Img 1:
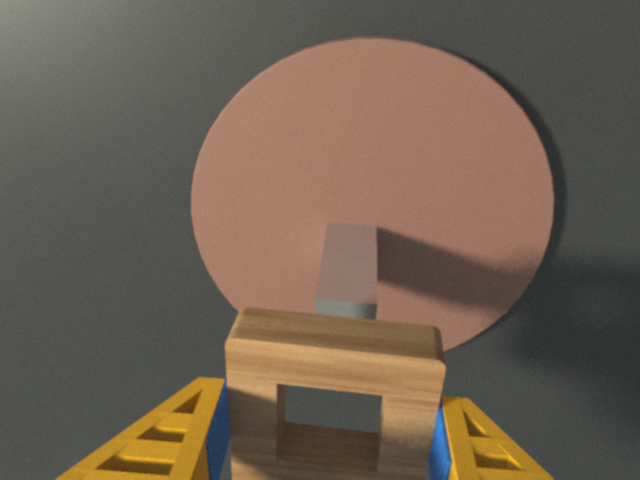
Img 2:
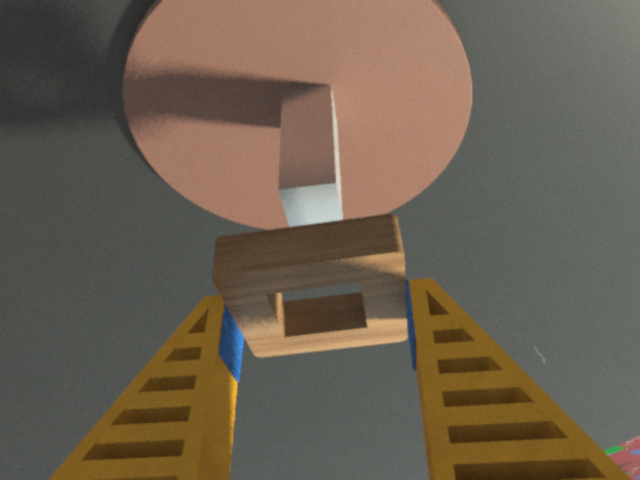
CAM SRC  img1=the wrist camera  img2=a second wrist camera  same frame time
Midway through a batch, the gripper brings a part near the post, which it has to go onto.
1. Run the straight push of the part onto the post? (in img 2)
Yes. It's lined up and straight, so push it straight on.
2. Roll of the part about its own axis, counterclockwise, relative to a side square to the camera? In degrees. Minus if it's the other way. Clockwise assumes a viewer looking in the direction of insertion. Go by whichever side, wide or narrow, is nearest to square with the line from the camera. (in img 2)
+6.6
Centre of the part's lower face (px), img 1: (333, 392)
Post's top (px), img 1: (344, 326)
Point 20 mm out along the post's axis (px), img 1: (340, 384)
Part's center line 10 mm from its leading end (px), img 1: (328, 428)
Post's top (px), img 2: (311, 205)
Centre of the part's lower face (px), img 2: (317, 274)
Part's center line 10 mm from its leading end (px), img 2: (319, 311)
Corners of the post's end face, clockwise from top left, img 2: (278, 189), (336, 183), (342, 220), (289, 226)
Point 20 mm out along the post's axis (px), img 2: (312, 267)
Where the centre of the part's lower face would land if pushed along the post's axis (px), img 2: (316, 205)
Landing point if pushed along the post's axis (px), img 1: (339, 326)
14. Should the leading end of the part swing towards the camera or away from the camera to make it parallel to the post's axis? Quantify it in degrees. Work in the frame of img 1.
1.0° towards
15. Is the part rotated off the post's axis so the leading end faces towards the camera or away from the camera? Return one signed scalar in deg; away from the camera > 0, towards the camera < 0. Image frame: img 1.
+1.0
